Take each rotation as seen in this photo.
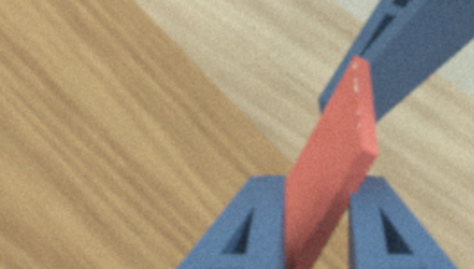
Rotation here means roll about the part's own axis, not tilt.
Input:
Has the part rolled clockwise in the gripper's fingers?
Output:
Yes

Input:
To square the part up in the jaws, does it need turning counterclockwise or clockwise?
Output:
Counterclockwise
